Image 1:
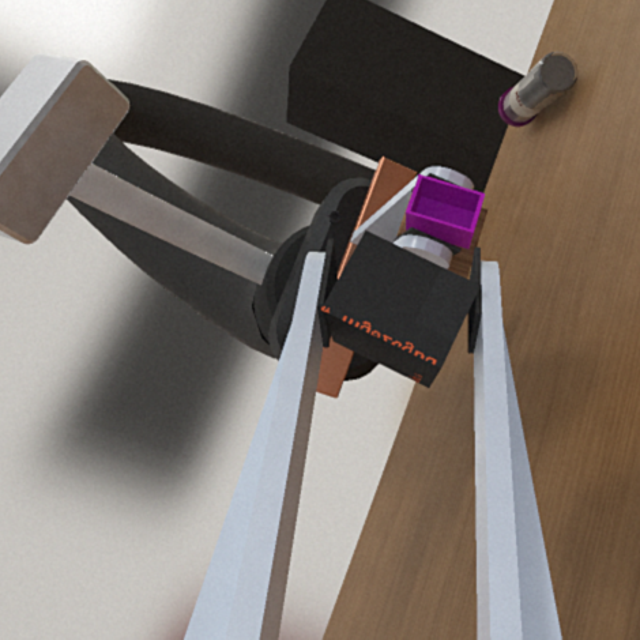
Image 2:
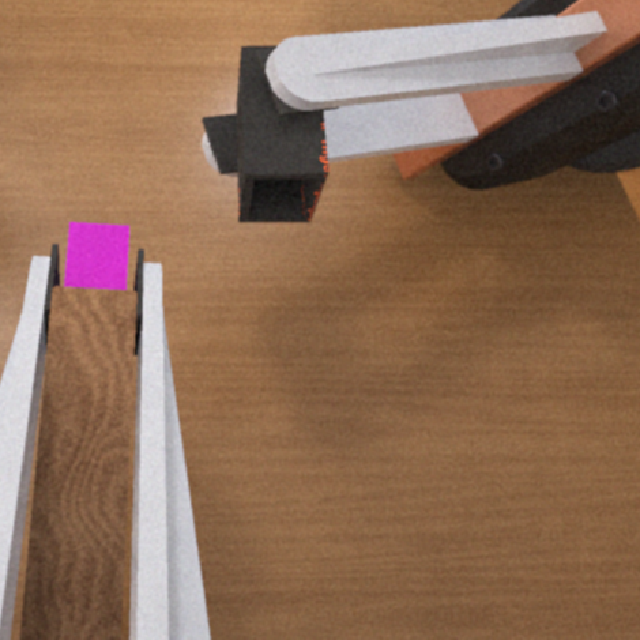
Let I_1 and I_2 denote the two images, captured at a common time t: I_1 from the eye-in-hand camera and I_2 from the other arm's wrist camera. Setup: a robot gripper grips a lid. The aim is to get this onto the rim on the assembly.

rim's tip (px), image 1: (445, 202)
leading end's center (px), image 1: (398, 331)
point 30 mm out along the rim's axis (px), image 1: (453, 146)
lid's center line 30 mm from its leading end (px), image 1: (402, 297)
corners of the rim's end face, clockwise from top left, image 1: (418, 173), (485, 193), (473, 232), (405, 212)
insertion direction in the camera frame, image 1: [-0.09, 0.33, 0.94]
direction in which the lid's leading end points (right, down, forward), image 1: [-0.13, 0.32, 0.94]
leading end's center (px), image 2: (280, 200)
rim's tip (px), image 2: (99, 240)
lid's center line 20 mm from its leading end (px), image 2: (276, 117)
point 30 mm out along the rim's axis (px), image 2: (108, 108)
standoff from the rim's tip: 11 mm
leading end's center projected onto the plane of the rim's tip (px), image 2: (282, 251)
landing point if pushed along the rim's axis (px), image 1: (398, 341)

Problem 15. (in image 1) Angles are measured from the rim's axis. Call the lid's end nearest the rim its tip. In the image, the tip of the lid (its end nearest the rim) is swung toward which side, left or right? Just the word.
left

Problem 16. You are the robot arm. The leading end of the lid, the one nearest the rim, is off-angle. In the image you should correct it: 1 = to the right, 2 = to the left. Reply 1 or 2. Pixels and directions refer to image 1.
1

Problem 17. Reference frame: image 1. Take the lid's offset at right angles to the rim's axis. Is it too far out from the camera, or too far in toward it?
Too far in toward the camera, 35 mm.

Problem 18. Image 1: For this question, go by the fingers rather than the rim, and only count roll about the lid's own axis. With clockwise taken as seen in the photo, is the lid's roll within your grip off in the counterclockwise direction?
No

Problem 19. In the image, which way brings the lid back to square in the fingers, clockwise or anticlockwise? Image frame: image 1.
anticlockwise

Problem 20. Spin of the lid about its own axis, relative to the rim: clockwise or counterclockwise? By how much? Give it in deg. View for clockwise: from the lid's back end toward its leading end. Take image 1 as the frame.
clockwise, 9°
